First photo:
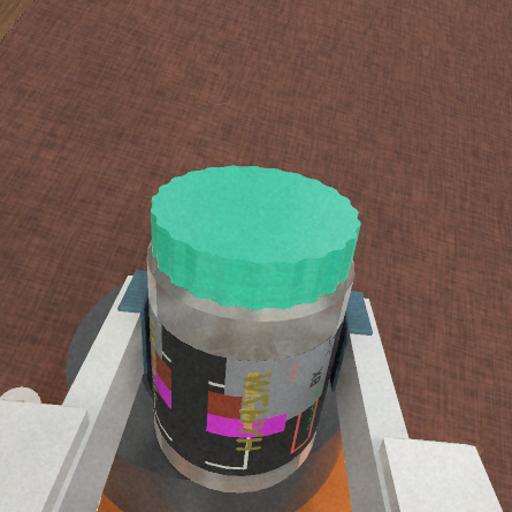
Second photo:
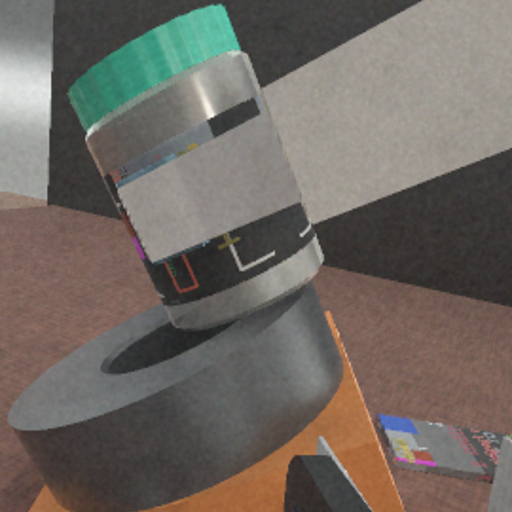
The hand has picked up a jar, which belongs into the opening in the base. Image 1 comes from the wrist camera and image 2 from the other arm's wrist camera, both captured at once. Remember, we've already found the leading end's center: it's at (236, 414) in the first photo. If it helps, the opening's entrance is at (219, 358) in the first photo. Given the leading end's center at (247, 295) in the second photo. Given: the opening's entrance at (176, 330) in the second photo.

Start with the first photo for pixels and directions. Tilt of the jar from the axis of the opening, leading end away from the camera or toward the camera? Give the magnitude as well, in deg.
0 degrees

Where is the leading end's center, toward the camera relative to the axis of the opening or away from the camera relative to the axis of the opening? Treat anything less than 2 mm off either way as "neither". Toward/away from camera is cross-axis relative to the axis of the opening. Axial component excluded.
Toward

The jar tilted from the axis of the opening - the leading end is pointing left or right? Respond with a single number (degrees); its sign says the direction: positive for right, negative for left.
0

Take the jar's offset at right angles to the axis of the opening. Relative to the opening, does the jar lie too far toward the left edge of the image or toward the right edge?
It lies too far toward the right edge.
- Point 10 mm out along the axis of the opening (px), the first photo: (220, 340)
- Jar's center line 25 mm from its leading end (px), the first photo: (241, 362)
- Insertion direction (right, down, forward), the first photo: [-0.09, 0.86, 0.50]
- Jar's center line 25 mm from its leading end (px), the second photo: (218, 226)
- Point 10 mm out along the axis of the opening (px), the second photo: (164, 305)
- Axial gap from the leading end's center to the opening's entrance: 0.20 cm
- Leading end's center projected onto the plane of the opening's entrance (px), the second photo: (249, 300)
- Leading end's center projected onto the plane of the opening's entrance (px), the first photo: (235, 418)
